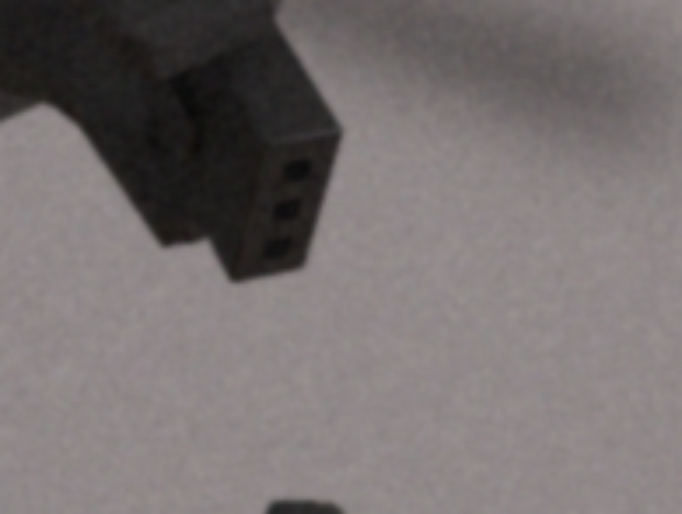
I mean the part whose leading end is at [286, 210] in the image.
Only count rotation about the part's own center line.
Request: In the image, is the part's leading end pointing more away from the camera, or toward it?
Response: toward
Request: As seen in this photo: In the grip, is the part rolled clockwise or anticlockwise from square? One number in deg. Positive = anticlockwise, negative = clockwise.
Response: -16.0
